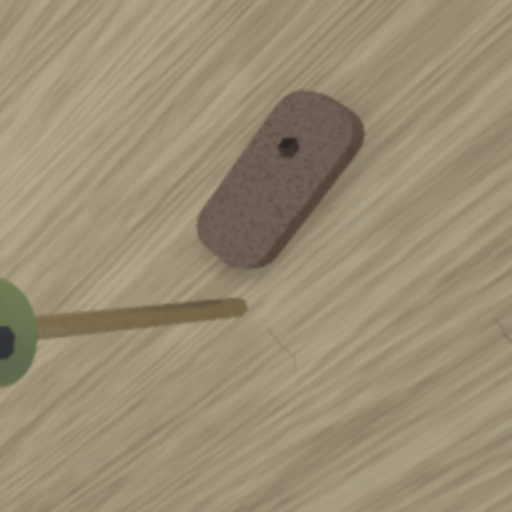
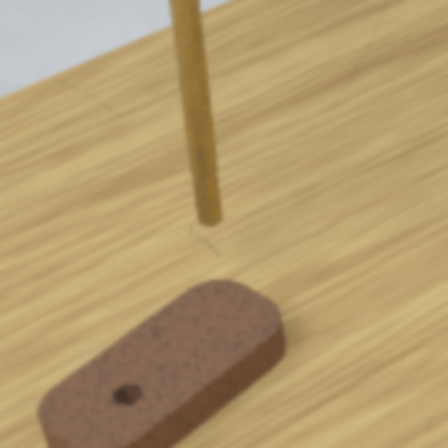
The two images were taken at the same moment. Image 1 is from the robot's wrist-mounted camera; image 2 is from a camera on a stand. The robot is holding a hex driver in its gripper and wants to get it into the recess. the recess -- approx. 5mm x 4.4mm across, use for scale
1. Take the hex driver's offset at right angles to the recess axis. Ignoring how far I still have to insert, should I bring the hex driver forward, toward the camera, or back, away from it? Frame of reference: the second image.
I should bring it forward.

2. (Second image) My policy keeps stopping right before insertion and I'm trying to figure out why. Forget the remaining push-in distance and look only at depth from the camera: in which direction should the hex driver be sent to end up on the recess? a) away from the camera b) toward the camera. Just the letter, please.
b

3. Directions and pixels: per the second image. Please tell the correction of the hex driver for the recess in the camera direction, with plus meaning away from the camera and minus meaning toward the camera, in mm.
-30.4 mm

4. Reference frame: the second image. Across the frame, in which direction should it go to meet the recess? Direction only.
left

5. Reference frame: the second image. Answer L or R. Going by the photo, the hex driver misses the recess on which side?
R

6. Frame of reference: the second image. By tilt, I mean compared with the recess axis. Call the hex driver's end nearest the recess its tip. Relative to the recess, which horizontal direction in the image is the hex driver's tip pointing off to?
Left
